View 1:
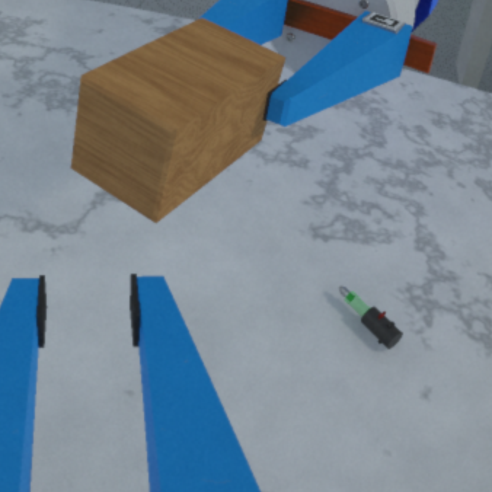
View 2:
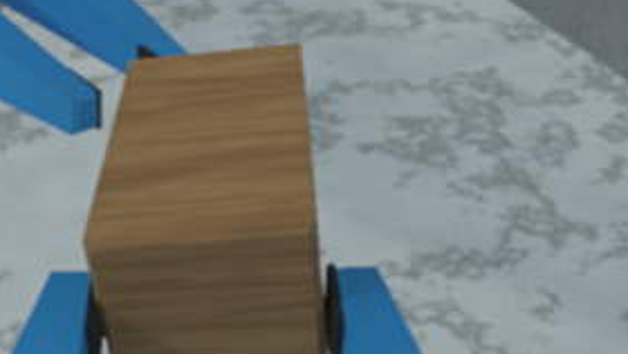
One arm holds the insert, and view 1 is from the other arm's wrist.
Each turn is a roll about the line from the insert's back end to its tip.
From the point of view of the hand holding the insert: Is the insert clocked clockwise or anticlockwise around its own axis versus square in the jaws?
anticlockwise

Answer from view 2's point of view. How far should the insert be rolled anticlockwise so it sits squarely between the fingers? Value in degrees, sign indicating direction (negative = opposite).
-7
